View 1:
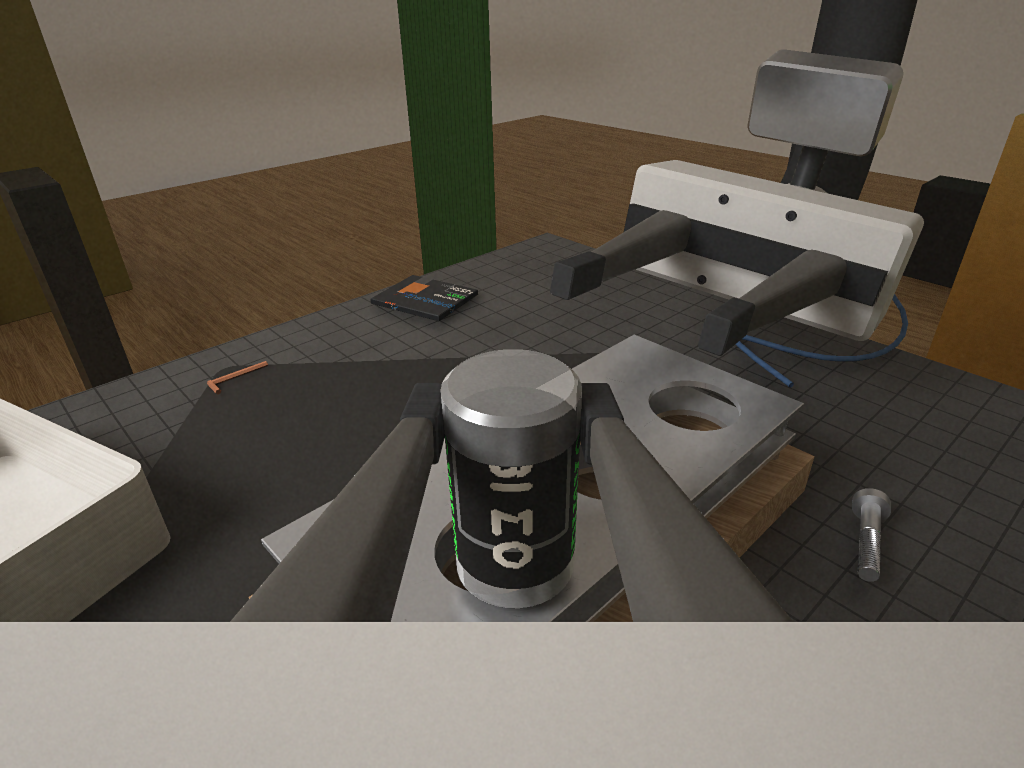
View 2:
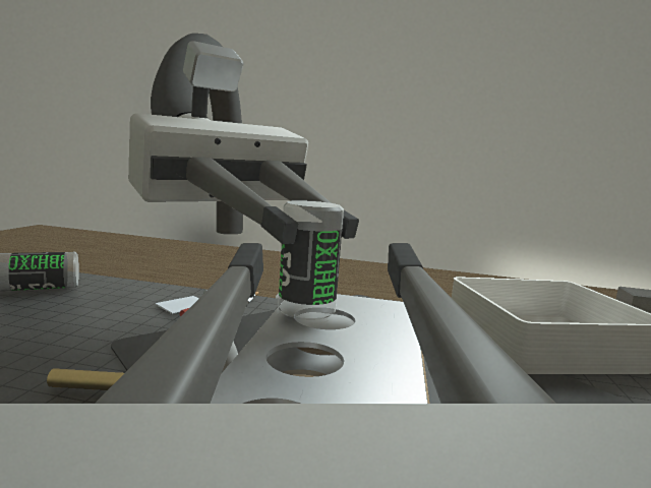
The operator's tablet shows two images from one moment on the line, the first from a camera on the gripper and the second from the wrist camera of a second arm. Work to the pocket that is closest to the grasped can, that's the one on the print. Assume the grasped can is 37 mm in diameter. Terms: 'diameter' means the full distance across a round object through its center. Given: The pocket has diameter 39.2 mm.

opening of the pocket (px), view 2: [324, 317]
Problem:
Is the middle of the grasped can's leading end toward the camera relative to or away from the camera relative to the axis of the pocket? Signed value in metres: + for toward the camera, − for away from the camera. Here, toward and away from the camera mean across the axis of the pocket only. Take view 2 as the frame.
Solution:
-0.0036
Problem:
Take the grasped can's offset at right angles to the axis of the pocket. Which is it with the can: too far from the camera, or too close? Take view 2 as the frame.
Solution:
Too far from the camera, 3.6 mm.
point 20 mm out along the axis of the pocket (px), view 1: [491, 501]
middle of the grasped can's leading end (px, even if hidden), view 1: [515, 564]
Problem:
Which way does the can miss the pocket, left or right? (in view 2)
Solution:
left
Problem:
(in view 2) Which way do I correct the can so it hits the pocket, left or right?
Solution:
right
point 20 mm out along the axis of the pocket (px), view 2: [327, 287]
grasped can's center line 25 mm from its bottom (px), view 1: [513, 505]
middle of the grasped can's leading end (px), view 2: [306, 310]
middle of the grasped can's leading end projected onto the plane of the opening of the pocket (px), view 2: [306, 314]
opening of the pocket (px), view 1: [493, 547]
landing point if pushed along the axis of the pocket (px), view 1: [515, 570]
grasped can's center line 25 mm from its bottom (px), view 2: [309, 273]
